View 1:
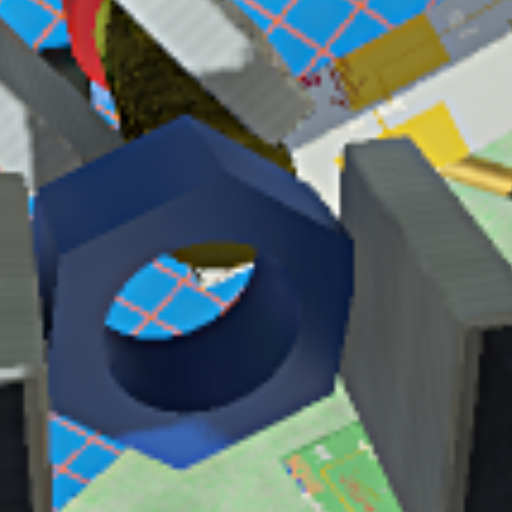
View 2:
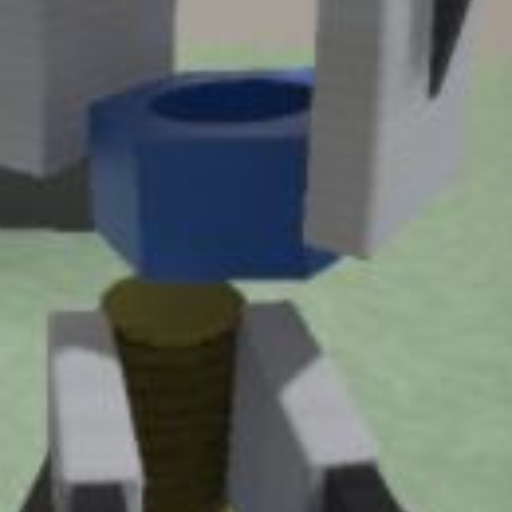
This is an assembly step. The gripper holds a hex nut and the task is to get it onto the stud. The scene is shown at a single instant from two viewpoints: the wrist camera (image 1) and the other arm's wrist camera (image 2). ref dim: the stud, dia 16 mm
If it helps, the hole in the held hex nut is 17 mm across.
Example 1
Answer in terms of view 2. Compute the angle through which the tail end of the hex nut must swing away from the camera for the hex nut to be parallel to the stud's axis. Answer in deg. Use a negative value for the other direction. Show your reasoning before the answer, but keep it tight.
If it were straight, the hex nut would be seen about 67° from end-on
It's seen about 69° from end-on
Its tail end leans 69 - 67 = 2° farther from the camera, so its leading end points closer to the camera
=> -2
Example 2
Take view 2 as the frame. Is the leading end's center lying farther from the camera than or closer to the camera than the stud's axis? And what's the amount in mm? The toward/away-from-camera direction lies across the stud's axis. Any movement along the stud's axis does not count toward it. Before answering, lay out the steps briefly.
View 2: leading end at (240,232), stud at (174,299)
View 1: leading end at (166,259), stud at (224,205)
Let g be the gap along the axis, d the offset away from view 2's camera, and s the offset to the right in view 2
s ≈ 6.3 mm
In view 2 it looks 6.8 mm out along the axis: 0.89 g + 0.45 d - 0.01 s = 6.8
In view 1 it looks 2.7 mm out along the axis: 0.46 g + 0.87 d + 0.16 s = 2.7
Solving: g = 9.2 mm, d = -2.9 mm
=> 2.9 mm closer
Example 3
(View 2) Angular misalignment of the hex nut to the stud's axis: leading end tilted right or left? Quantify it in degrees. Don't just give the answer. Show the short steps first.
Leading end at (240,232)
10 mm back along its center line: (237,136)
If it were straight, that would be at (245,137)
The difference has a component of 8.6 px left
At about 10.36 px/mm, that's 8.6 / 10.36 = 0.8 mm
Its tail end leans asin(0.8 / 10) = 5° that way, so its leading end points right
=> 5° right
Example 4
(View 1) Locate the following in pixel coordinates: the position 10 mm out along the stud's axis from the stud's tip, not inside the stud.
(243,250)
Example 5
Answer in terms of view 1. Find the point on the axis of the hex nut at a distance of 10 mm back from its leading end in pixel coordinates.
(193,310)
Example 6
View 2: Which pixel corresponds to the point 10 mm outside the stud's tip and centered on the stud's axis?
(178,211)
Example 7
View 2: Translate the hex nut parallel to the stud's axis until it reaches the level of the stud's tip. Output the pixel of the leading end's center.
(235,314)
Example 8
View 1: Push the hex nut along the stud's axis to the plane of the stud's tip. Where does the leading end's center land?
(154,217)
